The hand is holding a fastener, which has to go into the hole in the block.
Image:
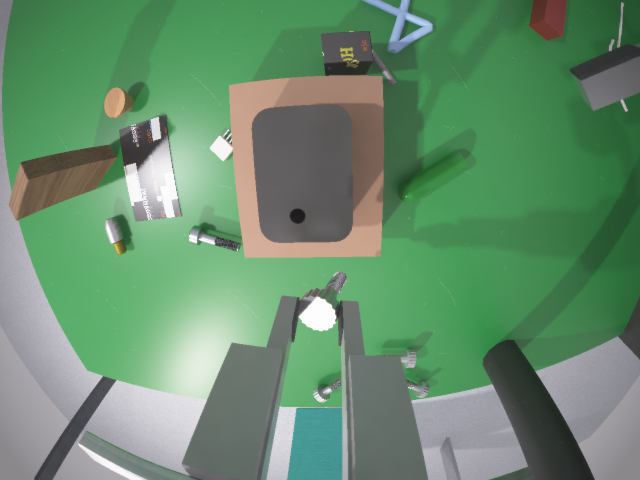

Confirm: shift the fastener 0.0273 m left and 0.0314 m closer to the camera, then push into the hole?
No. Swing the fastener's tail end 18.6° right, pivoting on its tip. Then make that move, and guide it straight in.
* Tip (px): (340,277)
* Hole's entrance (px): (297,216)
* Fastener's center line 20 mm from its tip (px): (329,294)
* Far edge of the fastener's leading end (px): (339,282)
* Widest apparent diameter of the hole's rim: 16 px
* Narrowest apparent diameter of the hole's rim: 15 px
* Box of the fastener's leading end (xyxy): [334, 271, 347, 283]
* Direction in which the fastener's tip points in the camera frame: [0.36, -0.33, 0.87]
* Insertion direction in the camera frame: [0.04, -0.36, 0.93]
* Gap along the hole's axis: 0.0043 m
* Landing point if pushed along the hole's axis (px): (340,273)
